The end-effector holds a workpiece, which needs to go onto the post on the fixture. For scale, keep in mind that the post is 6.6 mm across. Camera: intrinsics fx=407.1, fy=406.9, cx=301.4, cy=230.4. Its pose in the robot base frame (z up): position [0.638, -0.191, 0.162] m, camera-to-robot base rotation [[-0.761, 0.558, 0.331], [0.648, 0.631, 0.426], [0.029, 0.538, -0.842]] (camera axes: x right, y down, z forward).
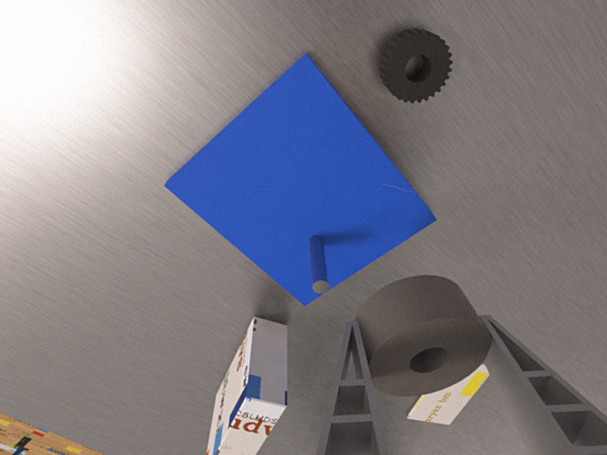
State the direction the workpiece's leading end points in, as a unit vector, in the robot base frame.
[0.04, -0.13, -0.99]
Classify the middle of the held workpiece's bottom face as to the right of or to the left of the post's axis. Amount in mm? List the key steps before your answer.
Leading end at (409, 316), post at (320, 287)
Gap along the axis ≈ 18.1 mm
Pushed straight on, it lands at (397, 283)
Its miss has a component of 75.9 px to the right
Scale that way ≈ 2.53 px/mm
Offset = 75.9 / 2.53 = 30.0 mm
So: Right, 30.0 mm
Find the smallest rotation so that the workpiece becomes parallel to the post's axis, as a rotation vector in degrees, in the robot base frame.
[8, 2, 0]
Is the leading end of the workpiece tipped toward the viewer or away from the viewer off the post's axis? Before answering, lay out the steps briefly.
Leading end at (409, 316)
10 mm back along its center line: (419, 338)
If it were straight, that would be at (416, 337)
The difference has a component of 2.0 px away from the viewer
At about 1.99 px/mm, that's 2.0 / 1.99 = 1.0 mm
Its back end leans asin(1.0 / 10) = 6° that way, so its leading end points toward the viewer
So: Toward
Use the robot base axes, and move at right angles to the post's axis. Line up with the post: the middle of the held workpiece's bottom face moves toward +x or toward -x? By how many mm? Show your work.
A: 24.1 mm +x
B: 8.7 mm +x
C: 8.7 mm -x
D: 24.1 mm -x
Move to the right ≈ -30.0 mm, along [-0.90, 0.44, 0.00]
Move away from the viewer ≈ -6.6 mm, along [0.44, 0.90, 0.00]
x: -30.0 × -0.9 + -6.6 × 0.44 = 24.1 mm
So: A
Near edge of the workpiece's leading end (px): (405, 277)
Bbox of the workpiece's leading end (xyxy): [353, 274, 464, 352]
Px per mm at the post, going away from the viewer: 1.9
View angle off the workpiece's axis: 53°
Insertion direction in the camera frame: [-0.03, -0.54, 0.84]
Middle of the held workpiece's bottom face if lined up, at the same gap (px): (324, 320)
